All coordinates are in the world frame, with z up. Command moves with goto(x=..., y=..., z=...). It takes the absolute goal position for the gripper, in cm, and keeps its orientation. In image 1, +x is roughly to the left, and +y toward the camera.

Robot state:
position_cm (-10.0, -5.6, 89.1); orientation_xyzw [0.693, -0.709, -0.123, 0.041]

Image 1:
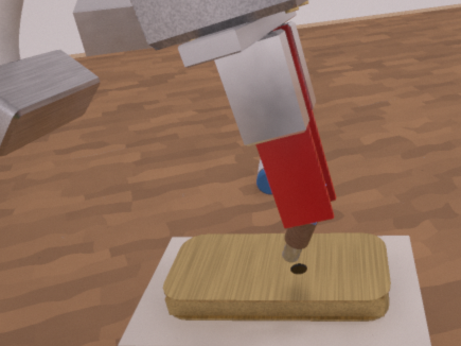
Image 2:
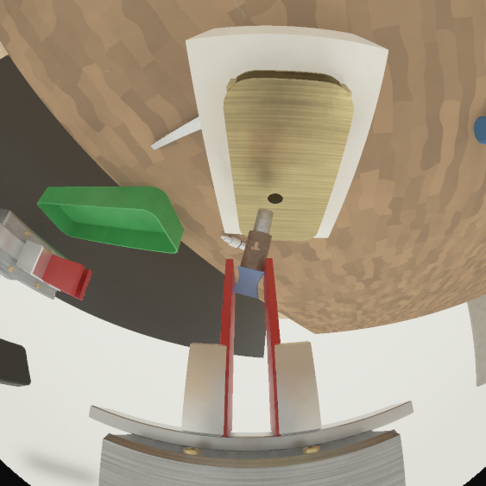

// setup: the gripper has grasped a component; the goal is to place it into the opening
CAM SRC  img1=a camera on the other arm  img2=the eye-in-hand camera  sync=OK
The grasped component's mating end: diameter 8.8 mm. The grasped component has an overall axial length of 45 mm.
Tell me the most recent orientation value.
[0.693, -0.709, -0.123, 0.041]
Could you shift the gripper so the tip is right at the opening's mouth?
goto(x=-10.3, y=-6.1, z=87.9)
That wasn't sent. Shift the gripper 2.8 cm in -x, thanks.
goto(x=-12.8, y=-5.6, z=89.1)
